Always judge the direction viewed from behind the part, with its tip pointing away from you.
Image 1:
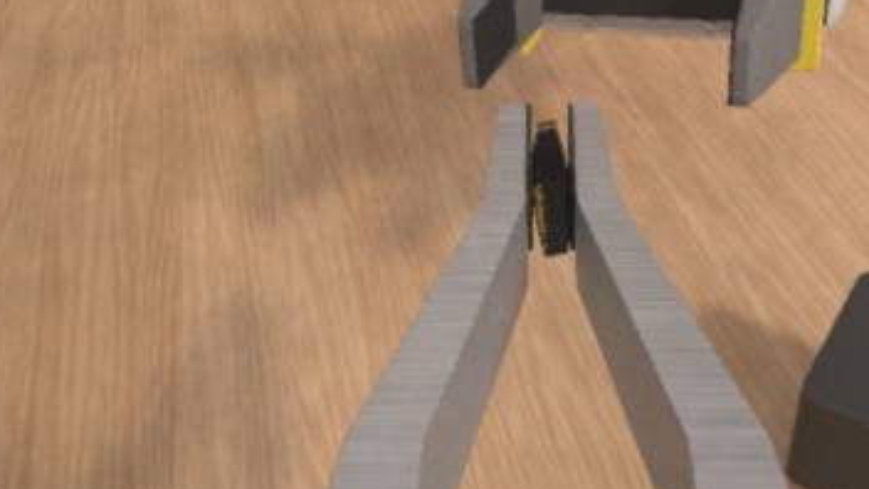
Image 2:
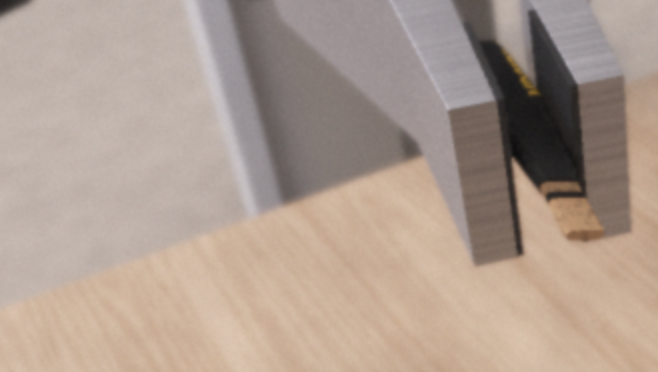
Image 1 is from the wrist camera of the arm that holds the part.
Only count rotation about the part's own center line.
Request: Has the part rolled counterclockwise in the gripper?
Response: Yes
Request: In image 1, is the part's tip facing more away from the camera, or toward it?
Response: Away
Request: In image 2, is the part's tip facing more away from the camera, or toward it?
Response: Toward
